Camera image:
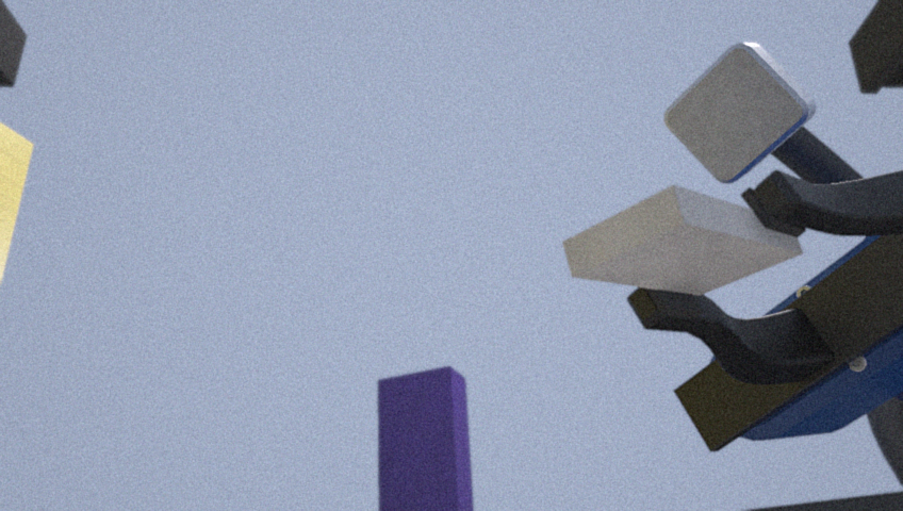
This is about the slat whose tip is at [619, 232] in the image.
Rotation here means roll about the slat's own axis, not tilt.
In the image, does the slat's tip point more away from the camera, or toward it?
Toward
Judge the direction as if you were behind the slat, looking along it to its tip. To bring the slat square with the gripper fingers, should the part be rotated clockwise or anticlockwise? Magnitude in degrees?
17 degrees clockwise
